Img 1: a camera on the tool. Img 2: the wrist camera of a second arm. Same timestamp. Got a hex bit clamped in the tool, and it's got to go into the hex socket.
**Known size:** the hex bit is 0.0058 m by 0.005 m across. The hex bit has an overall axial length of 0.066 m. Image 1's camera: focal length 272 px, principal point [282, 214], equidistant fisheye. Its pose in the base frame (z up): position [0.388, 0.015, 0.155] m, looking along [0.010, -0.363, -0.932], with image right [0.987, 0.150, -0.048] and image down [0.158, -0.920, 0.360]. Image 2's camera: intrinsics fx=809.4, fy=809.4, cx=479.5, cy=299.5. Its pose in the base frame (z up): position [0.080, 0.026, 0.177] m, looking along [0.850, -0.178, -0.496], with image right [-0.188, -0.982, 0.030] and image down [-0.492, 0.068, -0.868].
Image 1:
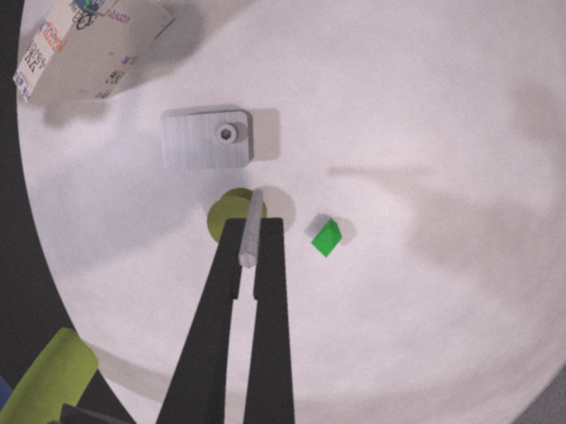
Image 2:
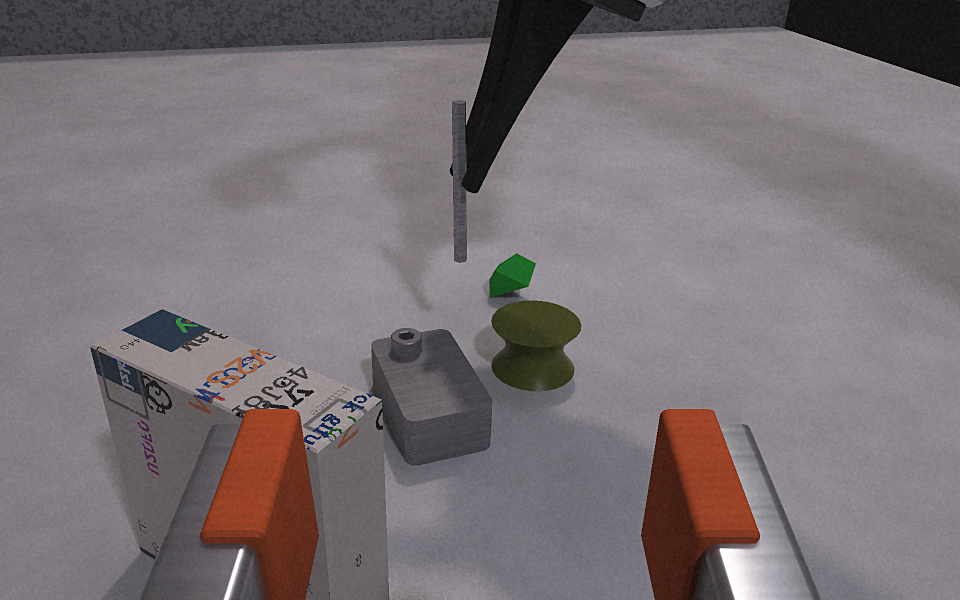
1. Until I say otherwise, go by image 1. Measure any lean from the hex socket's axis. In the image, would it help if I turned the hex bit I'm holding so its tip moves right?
Yes
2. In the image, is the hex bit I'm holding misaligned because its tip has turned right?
No
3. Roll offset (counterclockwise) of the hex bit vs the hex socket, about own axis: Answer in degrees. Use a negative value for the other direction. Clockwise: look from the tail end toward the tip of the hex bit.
1
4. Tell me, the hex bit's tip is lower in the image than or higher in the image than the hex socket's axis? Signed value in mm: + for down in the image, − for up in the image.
29.1
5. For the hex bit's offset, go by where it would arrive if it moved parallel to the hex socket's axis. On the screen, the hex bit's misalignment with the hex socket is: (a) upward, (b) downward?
(b) downward
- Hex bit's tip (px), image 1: [258, 193]
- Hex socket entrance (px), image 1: [225, 134]
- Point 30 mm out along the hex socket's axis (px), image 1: [209, 139]
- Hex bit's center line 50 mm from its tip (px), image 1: [251, 236]
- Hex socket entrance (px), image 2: [406, 335]
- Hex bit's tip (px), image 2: [460, 260]
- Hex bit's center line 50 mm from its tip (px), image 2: [459, 142]
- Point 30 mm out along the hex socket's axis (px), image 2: [405, 268]
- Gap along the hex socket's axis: 19.2 mm
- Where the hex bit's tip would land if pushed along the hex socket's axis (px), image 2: [459, 300]
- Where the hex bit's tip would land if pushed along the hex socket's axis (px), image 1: [262, 184]
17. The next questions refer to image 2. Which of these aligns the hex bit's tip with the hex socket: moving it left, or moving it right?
Left
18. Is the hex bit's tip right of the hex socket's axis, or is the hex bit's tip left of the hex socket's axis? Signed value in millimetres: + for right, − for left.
22.0
